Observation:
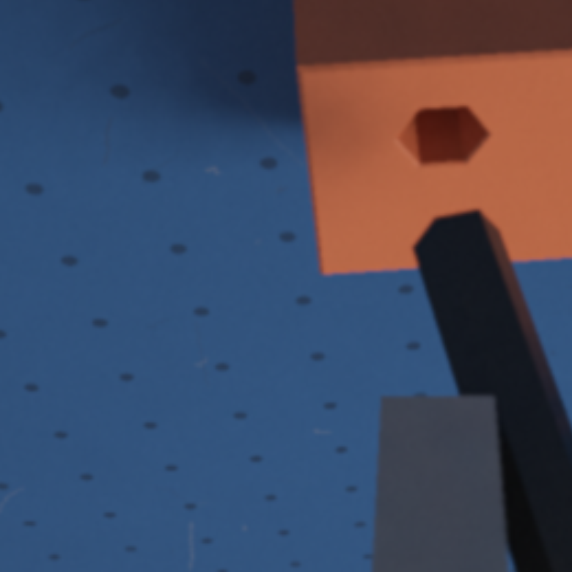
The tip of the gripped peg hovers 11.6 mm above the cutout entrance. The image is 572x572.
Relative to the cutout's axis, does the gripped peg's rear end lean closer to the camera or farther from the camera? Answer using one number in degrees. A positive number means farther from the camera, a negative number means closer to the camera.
1

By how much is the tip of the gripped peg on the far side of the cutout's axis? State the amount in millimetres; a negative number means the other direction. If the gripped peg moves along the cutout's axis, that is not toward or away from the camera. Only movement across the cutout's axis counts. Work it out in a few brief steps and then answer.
Leading end at (455, 236), cutout at (442, 137)
Gap along the axis ≈ 11.6 mm
Pushed straight in, it lands at (442, 135)
Its miss has a component of 1.7 px closer to the camera
Scale that way ≈ 7.56 px/mm
Offset = 1.7 / 7.56 = 0.2 mm
Answer: -0.2

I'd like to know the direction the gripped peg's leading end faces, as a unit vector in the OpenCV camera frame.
[-0.25, -0.82, 0.51]
